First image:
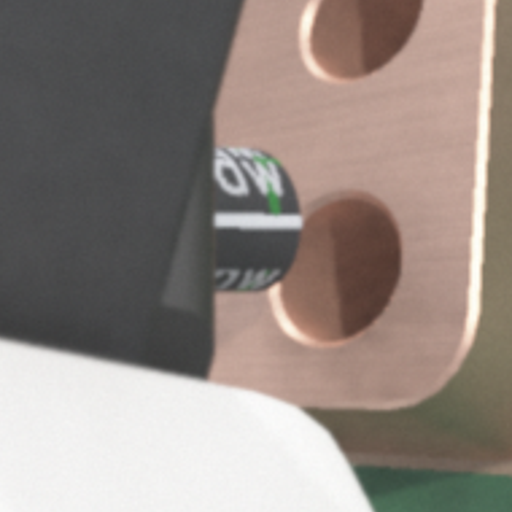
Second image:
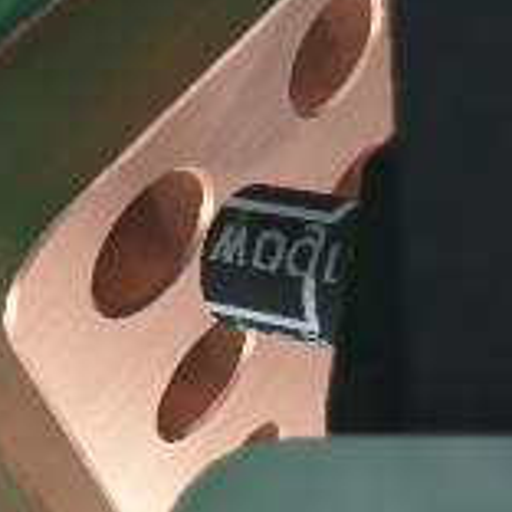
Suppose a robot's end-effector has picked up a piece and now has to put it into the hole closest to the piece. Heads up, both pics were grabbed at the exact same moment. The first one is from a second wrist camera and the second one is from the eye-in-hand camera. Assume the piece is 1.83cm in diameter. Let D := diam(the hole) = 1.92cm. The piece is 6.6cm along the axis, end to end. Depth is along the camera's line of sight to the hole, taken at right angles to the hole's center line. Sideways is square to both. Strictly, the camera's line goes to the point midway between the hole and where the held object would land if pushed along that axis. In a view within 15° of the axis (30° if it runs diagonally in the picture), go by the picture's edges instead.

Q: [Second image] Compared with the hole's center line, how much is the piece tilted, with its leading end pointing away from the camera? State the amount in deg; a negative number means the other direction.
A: 15
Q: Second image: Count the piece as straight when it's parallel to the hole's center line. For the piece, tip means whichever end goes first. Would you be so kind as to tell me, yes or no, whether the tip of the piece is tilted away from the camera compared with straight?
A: Yes
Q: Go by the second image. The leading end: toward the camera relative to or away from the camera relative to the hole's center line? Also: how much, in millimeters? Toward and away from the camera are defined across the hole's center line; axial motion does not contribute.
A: away, 5.4 mm
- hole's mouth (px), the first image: (333, 266)
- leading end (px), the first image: (254, 219)
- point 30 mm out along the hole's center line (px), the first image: (170, 179)
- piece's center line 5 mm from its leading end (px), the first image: (224, 219)
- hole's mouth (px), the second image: (155, 242)
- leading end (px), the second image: (248, 254)
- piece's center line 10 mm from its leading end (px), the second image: (312, 266)
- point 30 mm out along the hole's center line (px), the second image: (352, 357)
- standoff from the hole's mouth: 8.9 mm
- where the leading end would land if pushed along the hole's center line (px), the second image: (193, 223)
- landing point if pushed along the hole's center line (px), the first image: (299, 243)
